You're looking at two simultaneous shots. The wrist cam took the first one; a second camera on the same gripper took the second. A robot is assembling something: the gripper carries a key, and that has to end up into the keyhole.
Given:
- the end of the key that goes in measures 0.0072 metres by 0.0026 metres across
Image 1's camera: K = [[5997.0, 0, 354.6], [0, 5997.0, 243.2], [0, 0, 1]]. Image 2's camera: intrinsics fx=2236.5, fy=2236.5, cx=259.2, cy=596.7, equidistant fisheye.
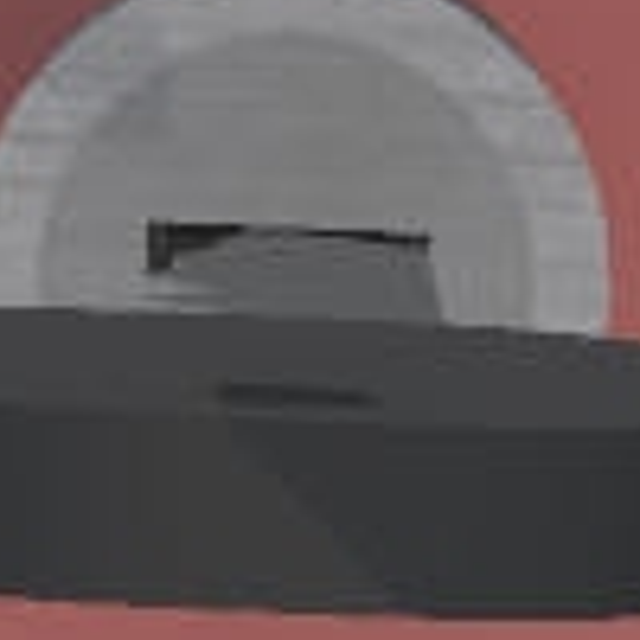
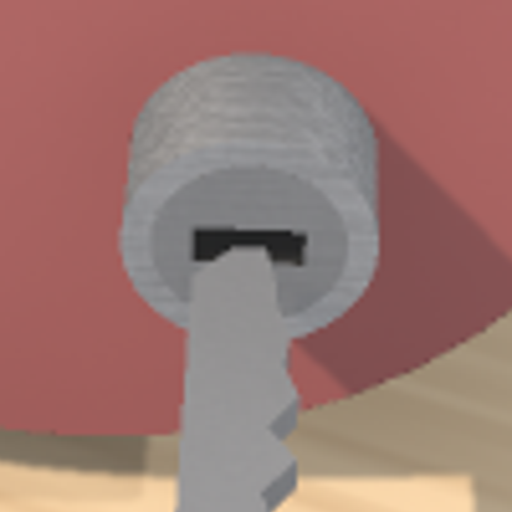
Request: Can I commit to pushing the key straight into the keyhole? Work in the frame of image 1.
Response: Yes. It's lined up and straight, so slide it straight in.
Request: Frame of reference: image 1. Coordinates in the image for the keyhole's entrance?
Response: (286, 280)
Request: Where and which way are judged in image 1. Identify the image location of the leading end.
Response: (284, 282)
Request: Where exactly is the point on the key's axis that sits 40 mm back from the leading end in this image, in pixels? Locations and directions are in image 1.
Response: (276, 460)
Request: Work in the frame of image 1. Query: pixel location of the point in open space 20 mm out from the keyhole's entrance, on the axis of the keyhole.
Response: (283, 358)
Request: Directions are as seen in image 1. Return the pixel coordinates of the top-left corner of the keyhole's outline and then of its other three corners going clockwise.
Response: (147, 221), (430, 233), (425, 340), (143, 328)
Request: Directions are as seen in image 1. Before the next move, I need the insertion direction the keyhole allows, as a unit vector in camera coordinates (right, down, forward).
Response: [-0.01, -0.08, 1.00]
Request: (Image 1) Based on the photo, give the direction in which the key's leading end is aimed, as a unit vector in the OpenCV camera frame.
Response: [-0.01, -0.08, 1.00]
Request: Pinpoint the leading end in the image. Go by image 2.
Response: (249, 263)
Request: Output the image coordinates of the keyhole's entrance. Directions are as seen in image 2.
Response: (249, 246)
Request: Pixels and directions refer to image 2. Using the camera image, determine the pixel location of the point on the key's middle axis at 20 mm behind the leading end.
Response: (239, 474)
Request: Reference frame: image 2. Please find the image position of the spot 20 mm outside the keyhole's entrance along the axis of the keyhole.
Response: (239, 451)
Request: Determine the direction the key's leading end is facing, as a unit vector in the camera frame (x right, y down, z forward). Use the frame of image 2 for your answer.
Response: [0.03, -0.73, 0.68]
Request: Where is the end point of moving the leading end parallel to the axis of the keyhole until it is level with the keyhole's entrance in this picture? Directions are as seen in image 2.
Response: (250, 247)
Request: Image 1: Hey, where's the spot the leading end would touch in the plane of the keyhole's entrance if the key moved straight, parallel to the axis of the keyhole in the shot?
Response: (285, 276)
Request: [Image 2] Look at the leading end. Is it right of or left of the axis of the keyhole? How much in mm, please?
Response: right, 0.1 mm
